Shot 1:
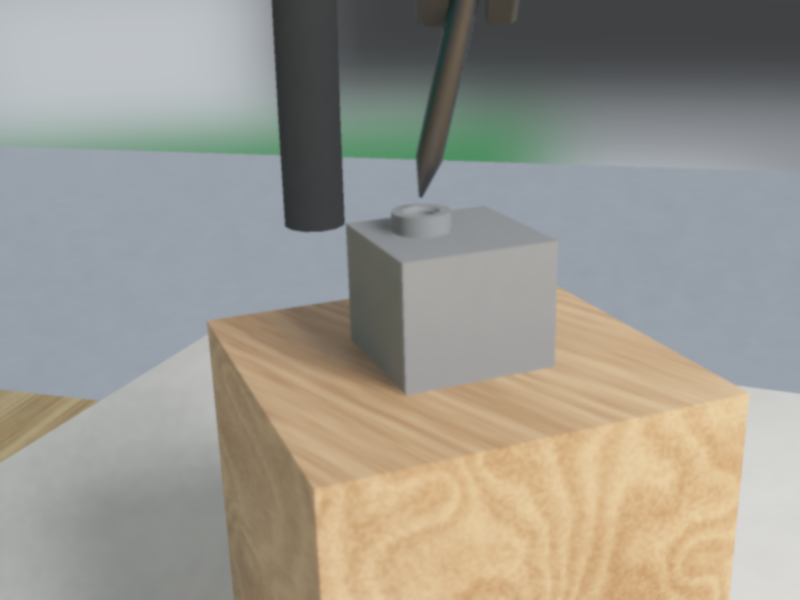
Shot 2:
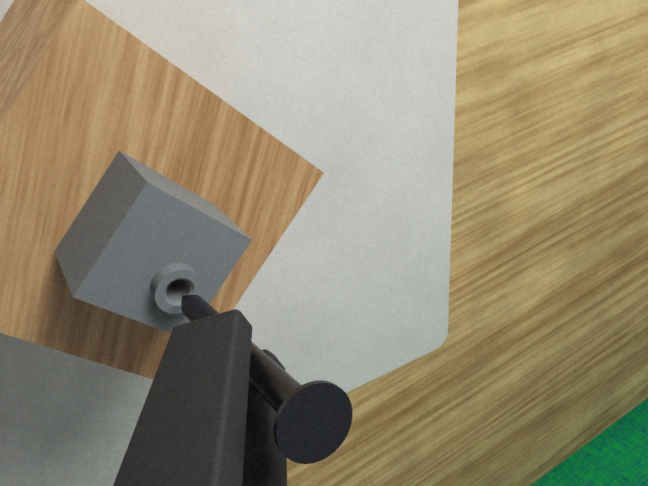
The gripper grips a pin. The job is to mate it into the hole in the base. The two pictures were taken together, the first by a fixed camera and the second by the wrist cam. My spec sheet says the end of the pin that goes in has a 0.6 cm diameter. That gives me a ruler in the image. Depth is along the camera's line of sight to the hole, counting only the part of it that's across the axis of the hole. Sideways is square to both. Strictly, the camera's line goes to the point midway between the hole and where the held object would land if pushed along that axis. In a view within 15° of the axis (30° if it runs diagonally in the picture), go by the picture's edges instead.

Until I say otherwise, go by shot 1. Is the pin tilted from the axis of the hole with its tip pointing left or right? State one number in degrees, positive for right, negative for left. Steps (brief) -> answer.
Tip at x=420, y=197
30 mm back along its center line: x=450, y=61
If it were straight, that would be at x=417, y=56
The difference has a component of 32.6 px right
At about 4.83 px/mm, that's 32.6 / 4.83 = 6.7 mm
Its rear end leans asin(6.7 / 30) = 13° that way, so its tip points left
=> -13
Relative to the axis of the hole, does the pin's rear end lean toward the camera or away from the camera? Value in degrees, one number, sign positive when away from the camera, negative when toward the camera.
-5
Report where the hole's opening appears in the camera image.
x=421, y=210
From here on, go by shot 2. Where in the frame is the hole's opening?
x=179, y=292
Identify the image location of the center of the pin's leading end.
x=183, y=297
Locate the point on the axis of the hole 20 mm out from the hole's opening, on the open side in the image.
x=206, y=329
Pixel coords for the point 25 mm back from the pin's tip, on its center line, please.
x=212, y=324
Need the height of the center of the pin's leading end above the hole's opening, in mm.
3.0
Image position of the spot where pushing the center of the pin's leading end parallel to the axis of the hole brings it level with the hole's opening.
x=179, y=291
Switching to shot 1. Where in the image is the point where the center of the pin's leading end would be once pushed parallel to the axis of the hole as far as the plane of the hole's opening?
x=420, y=210
